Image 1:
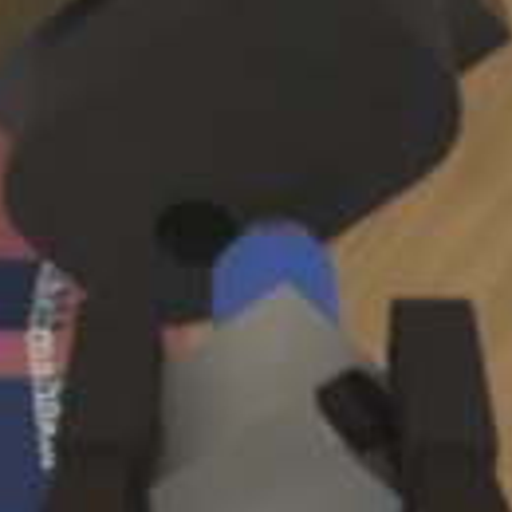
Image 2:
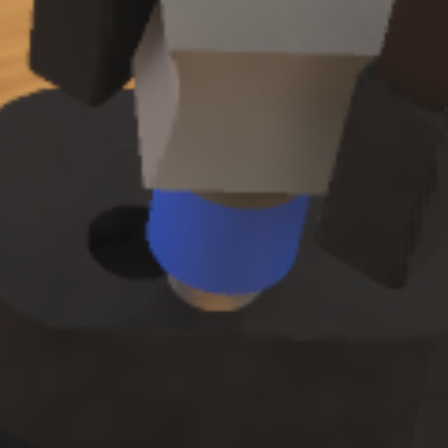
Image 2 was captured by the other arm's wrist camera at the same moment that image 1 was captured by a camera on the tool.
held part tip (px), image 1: (275, 249)
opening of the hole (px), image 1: (196, 233)
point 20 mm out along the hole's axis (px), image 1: (186, 365)
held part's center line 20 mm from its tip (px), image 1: (275, 384)
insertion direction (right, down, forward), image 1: [0.00, -0.53, 0.85]
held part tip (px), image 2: (213, 276)
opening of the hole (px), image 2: (136, 241)
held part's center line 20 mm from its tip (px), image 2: (247, 114)
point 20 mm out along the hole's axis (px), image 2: (161, 83)
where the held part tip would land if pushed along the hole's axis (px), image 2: (210, 292)
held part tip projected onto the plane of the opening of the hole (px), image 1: (275, 235)

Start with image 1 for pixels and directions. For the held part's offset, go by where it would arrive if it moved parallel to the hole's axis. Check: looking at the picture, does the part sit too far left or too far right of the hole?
Too far right

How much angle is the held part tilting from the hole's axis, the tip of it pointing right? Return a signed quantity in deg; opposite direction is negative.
0

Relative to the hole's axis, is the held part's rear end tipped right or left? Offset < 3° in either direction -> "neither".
neither

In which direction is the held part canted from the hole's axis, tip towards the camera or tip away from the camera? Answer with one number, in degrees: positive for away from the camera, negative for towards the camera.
0
